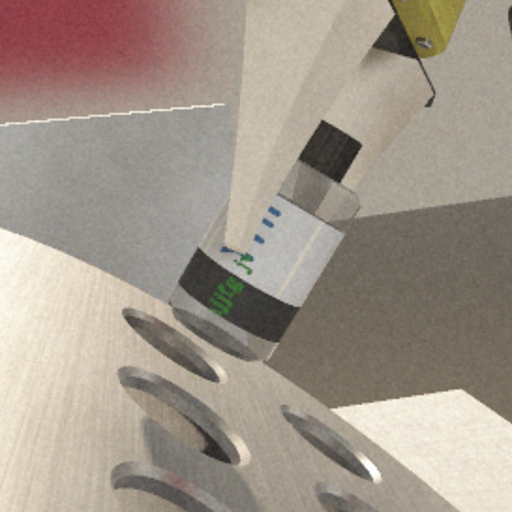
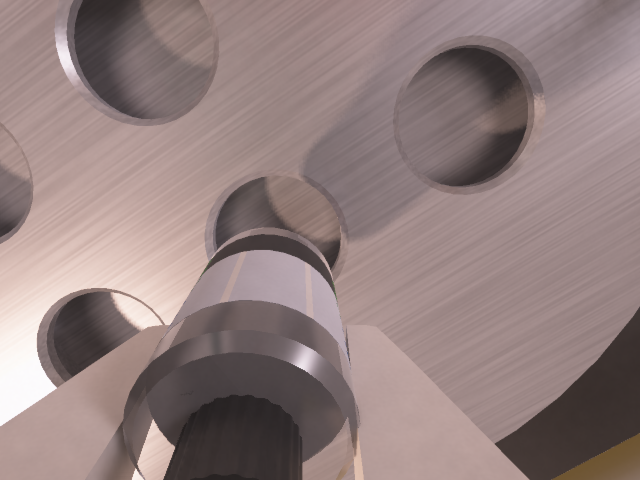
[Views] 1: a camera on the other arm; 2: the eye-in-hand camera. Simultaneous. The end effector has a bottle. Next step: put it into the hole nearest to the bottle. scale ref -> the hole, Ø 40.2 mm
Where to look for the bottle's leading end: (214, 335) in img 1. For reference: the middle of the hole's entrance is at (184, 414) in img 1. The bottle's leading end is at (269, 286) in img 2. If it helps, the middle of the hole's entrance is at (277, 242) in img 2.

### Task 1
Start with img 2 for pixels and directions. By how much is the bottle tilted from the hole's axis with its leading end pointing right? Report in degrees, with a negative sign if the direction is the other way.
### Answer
-2

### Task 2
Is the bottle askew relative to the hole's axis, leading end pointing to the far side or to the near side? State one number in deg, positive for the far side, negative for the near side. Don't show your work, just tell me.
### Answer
-3

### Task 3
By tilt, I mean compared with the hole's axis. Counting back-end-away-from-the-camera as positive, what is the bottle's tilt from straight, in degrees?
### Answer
3 degrees

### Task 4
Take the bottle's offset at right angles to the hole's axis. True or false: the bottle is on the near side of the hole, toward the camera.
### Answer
False

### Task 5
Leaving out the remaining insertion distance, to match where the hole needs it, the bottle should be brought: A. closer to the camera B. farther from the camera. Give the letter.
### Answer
A
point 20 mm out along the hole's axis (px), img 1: (225, 355)
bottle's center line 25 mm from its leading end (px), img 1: (261, 257)
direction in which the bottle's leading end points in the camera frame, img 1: [-0.51, 0.85, 0.12]
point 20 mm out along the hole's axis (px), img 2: (270, 260)
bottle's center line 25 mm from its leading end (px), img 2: (260, 337)
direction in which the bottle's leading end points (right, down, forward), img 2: [-0.05, -0.29, 0.95]
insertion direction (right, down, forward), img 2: [-0.02, -0.24, 0.97]
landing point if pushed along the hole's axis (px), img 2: (276, 261)
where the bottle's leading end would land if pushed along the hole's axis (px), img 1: (169, 400)

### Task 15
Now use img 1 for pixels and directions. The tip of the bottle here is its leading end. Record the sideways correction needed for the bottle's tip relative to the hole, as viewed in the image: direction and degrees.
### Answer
Left, 4°

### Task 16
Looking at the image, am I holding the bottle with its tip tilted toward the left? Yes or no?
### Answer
No
